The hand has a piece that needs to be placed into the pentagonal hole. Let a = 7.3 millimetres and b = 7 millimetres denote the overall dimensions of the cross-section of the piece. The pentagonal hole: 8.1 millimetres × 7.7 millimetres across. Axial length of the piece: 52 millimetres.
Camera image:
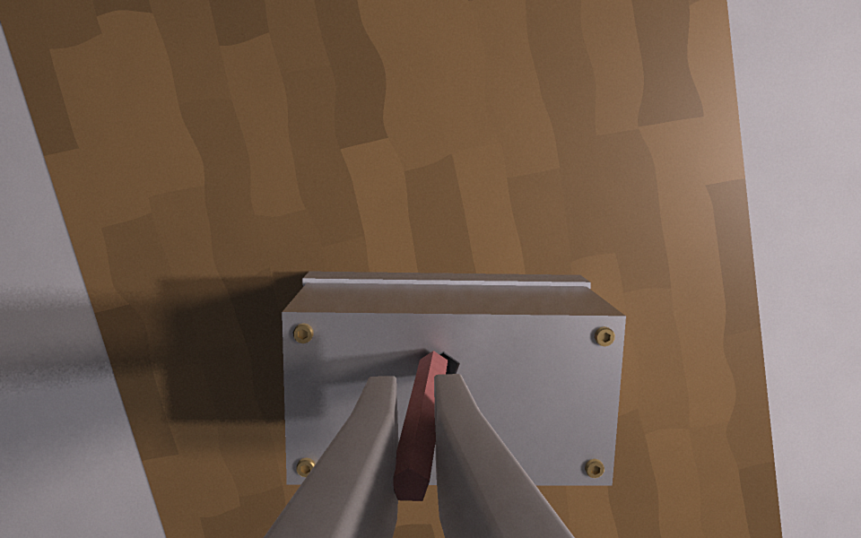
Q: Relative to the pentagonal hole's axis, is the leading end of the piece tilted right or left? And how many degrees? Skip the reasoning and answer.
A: Right, 7.2 deg

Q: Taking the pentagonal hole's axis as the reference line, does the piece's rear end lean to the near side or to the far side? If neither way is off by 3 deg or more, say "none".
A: Far side

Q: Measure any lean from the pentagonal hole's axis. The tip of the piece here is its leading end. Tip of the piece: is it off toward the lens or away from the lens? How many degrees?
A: Toward the lens, 4.4°

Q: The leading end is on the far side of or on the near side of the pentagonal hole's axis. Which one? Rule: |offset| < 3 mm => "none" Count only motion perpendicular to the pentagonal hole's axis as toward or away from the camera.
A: none

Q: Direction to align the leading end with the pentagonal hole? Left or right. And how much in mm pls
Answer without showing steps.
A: Right, 2.2 mm

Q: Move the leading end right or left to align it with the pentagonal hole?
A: Right
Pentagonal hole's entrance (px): (442, 368)
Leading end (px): (433, 363)
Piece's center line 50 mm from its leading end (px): (410, 479)
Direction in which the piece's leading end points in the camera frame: [0.09, -0.27, 0.96]
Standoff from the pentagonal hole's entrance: 1.6 mm
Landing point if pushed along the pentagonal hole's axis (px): (433, 361)
